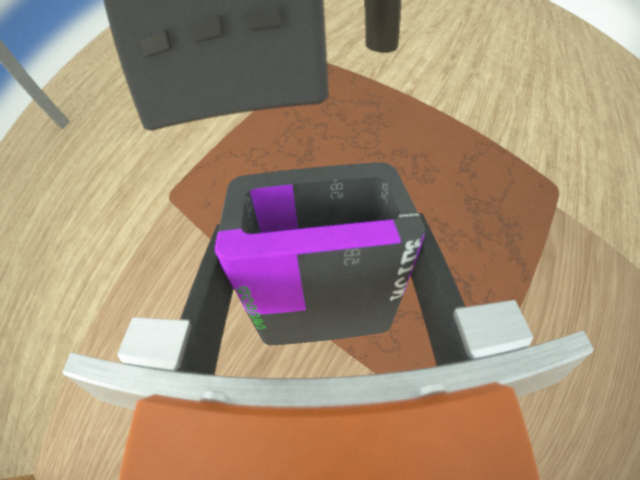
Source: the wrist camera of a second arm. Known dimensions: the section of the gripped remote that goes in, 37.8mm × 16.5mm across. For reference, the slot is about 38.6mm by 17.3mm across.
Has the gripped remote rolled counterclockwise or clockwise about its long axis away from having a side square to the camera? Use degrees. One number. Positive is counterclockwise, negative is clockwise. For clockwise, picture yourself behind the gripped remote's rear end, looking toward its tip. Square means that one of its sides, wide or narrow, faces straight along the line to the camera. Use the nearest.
-15
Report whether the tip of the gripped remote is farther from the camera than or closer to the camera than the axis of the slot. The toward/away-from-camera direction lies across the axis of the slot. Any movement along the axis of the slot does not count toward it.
farther
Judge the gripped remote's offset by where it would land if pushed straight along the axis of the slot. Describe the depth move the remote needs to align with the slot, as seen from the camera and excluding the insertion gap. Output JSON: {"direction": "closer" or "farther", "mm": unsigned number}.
{"direction": "closer", "mm": 4.6}
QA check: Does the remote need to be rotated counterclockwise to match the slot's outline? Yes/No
Yes
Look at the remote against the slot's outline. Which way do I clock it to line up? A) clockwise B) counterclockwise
B
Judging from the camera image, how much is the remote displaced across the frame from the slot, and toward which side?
15.5 mm toward the left
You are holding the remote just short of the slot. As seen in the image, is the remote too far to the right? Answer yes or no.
No
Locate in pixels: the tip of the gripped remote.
x=235, y=101
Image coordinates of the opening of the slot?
x=318, y=202
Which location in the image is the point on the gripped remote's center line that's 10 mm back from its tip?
x=225, y=56
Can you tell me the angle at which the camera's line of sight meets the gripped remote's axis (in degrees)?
72
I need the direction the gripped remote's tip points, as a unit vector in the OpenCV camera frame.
[0.06, 0.66, 0.75]
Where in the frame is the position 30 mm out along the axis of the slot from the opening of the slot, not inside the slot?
x=312, y=85
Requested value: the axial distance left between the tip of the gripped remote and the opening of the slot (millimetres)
27.4
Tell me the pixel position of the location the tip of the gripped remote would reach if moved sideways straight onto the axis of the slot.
x=312, y=97
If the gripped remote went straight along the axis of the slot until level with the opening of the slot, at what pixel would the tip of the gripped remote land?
x=257, y=200
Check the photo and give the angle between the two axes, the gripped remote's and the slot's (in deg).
1
